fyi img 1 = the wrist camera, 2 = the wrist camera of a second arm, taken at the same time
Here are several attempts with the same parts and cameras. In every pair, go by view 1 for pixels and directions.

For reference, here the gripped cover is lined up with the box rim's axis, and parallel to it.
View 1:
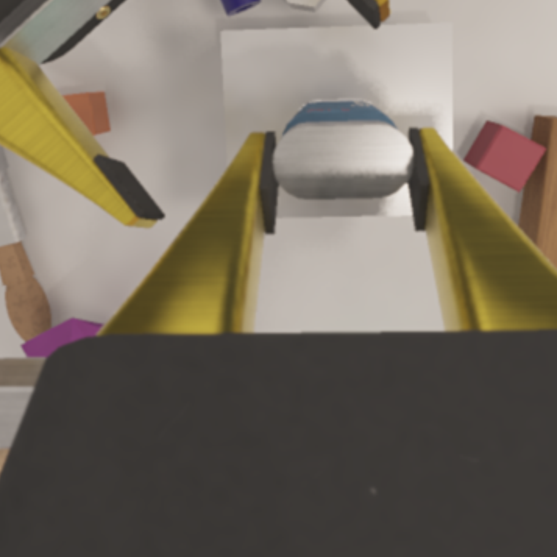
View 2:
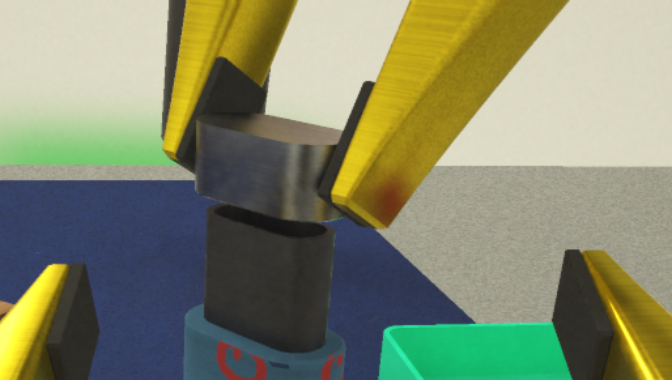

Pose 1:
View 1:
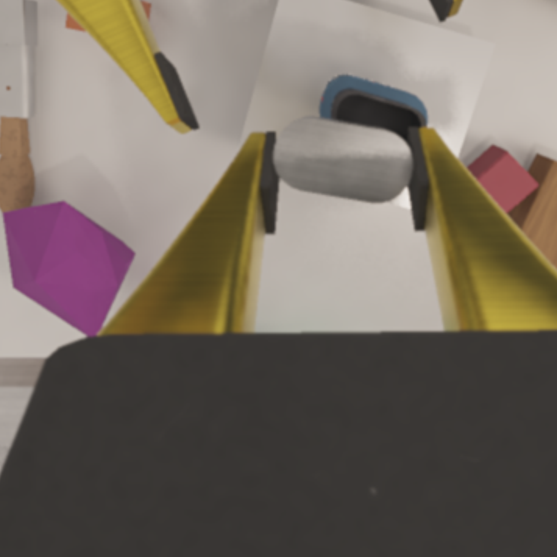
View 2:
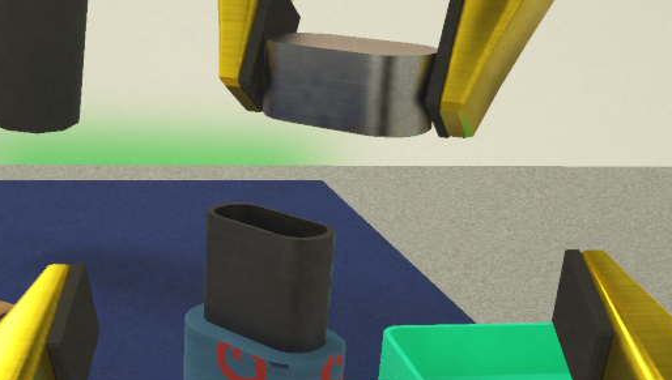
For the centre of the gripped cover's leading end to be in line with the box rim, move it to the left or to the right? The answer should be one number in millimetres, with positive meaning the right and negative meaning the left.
10.3

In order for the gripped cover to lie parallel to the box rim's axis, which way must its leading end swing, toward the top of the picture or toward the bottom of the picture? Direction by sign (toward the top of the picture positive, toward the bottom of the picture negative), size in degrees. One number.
2

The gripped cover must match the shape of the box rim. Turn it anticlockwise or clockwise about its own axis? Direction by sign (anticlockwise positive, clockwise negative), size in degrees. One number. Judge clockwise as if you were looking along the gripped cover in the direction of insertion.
-7

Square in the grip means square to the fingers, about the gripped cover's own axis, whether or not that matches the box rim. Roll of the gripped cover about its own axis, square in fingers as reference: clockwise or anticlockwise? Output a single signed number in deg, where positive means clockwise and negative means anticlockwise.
11

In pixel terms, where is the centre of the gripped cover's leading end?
(341,155)

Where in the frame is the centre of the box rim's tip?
(378,120)

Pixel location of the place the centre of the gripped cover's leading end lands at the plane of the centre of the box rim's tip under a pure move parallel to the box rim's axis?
(340,146)

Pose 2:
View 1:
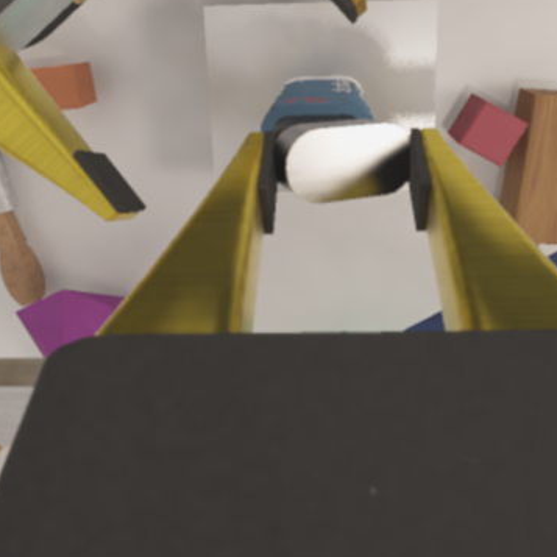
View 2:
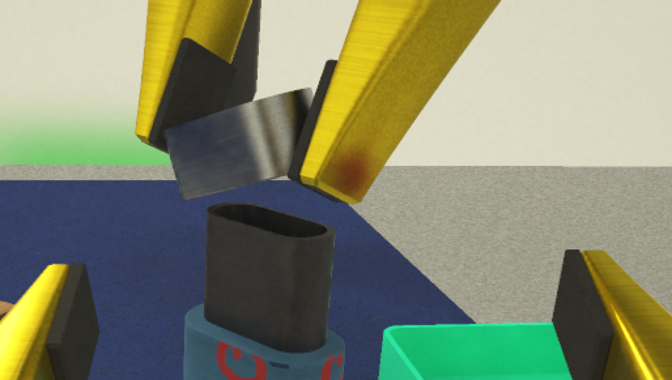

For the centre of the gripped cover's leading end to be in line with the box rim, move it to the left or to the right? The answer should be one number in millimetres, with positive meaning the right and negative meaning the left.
-4.0

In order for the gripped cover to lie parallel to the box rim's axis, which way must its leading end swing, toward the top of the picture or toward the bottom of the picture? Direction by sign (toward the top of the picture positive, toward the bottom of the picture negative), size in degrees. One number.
4

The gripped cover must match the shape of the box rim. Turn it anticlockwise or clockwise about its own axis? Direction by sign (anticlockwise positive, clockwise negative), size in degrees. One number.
0

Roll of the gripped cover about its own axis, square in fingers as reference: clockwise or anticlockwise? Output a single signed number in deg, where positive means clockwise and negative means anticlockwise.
-1

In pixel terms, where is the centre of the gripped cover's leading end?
(332,155)

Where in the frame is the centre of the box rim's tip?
(316,151)

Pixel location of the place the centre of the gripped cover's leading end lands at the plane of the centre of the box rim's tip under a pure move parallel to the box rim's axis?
(332,149)

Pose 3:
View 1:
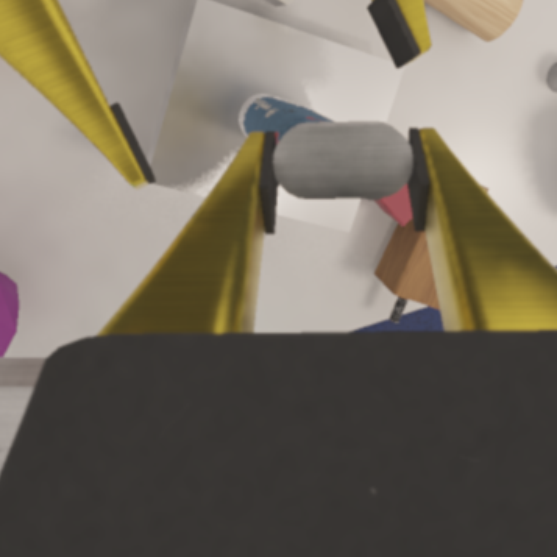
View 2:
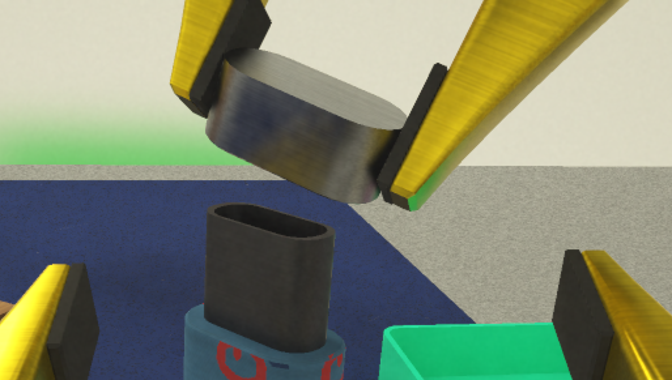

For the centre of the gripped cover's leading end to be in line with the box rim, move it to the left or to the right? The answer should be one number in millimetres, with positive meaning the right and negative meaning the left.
6.7

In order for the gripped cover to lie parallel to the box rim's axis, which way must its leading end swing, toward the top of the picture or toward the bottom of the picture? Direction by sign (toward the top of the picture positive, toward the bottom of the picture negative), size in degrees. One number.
4

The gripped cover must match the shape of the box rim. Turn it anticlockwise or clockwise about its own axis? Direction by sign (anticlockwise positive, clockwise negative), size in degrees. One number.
-19

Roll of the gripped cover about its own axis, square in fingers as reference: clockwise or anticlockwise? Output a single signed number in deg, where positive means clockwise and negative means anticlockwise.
0

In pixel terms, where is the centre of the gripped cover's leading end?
(341,155)

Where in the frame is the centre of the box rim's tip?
(350,172)

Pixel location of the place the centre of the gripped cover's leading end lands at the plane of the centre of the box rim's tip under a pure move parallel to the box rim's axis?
(326,145)

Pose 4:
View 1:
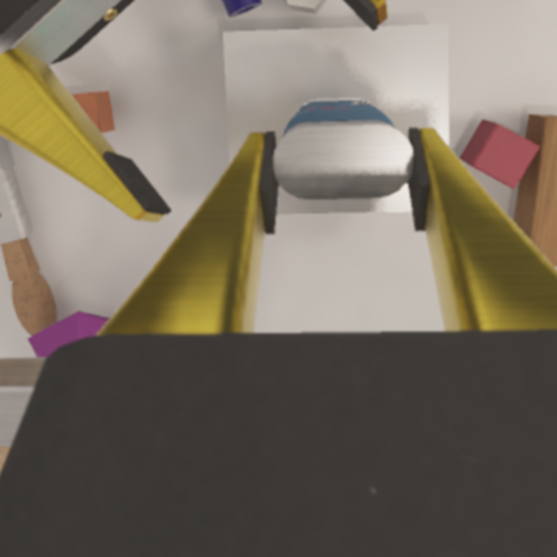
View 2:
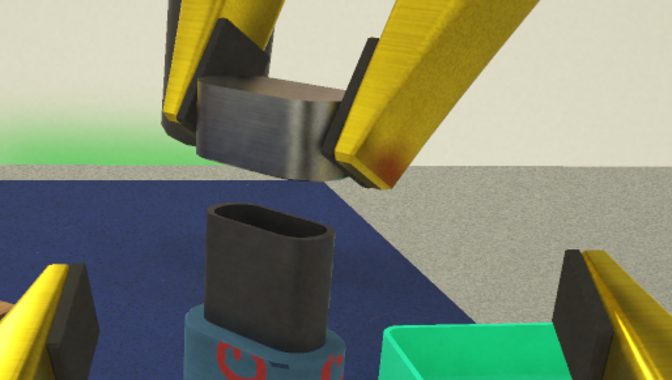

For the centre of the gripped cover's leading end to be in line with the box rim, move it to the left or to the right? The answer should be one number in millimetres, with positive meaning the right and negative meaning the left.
0.0

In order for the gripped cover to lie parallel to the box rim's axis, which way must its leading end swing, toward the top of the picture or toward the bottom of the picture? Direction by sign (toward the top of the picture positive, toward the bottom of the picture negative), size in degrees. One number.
0

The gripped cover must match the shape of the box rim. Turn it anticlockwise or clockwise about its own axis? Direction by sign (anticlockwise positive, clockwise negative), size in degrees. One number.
0

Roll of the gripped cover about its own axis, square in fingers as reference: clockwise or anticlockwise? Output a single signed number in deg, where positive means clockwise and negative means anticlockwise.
0

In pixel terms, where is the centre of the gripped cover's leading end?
(341,155)

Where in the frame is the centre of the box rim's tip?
(340,149)

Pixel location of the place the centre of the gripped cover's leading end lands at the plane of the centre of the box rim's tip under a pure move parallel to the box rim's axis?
(340,150)

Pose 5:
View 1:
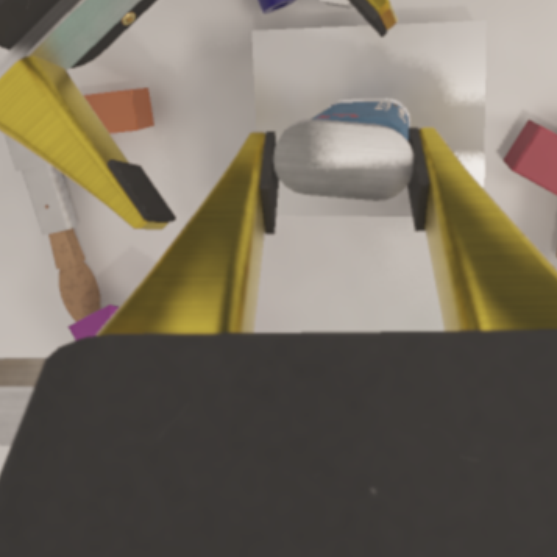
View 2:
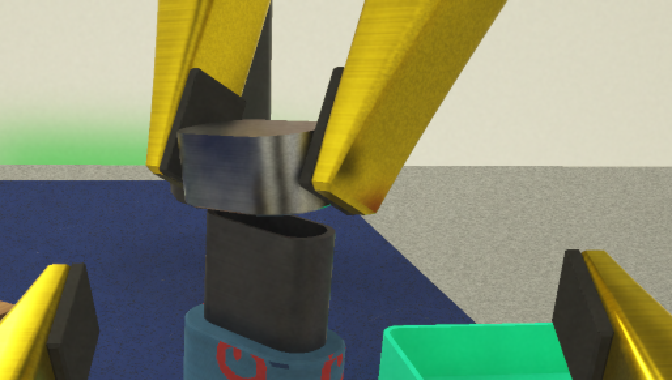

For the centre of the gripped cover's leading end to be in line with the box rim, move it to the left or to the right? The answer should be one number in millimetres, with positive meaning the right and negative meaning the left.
-0.5

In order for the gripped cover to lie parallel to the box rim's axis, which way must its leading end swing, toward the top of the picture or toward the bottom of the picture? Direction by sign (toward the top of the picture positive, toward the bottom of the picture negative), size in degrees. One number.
3

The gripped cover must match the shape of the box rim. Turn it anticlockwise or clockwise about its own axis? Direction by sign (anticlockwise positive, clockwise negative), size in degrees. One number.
6

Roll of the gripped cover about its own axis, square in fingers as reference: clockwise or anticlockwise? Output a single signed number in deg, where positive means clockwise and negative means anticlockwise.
7

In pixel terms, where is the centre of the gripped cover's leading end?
(341,155)

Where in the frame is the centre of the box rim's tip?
(340,163)

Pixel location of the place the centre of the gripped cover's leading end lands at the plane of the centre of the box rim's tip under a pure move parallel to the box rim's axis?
(342,153)
